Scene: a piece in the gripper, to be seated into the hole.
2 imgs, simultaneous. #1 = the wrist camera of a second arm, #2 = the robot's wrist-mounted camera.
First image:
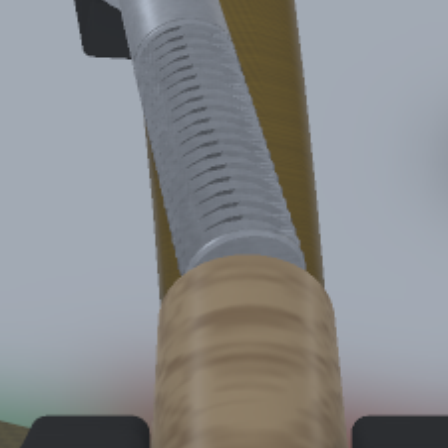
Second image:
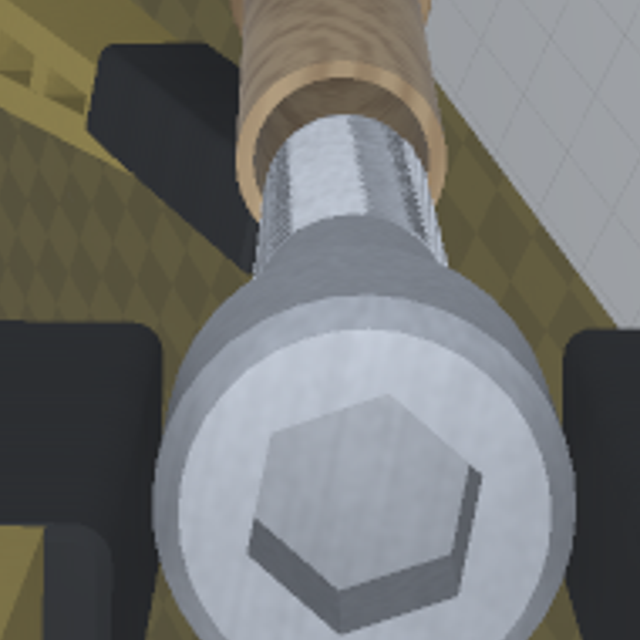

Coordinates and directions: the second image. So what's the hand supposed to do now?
Tilt the piece's rear end 10.4 degrees further from the camera, pivoting on its leading end. Then slide it straight in.
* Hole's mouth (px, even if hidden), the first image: (246, 323)
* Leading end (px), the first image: (246, 280)
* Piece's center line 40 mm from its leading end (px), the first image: (180, 44)
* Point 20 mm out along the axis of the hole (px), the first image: (243, 188)
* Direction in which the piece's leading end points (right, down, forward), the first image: [0.17, 0.55, -0.81]
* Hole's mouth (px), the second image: (341, 161)
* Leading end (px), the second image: (345, 192)
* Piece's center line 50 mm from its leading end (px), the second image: (356, 377)
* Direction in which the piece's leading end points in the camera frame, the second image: [0.01, -0.02, 1.00]
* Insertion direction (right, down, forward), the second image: [-0.01, -0.20, 0.98]
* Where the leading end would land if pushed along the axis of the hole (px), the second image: (343, 162)
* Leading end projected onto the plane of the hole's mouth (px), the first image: (247, 324)
